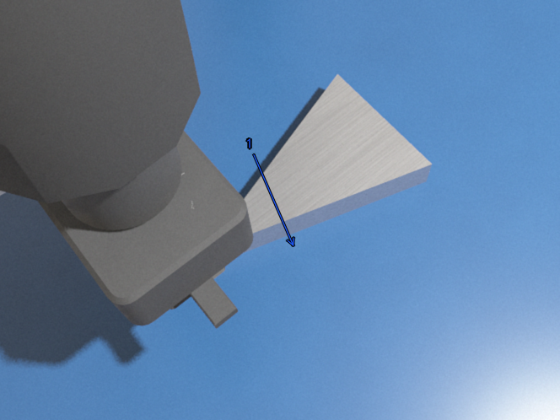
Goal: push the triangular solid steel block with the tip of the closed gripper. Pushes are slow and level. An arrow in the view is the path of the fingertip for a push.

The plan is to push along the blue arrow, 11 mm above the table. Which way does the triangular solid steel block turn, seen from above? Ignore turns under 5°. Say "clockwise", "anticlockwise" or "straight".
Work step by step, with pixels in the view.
The push goes from (253, 154) to (293, 245).
In the view, it goes mostly down.
The center of mass is at (326, 168).
The push's line passes left of the center of mass.
Pushing down, left of the center of mass, turns it counterclockwise.
Answer: anticlockwise
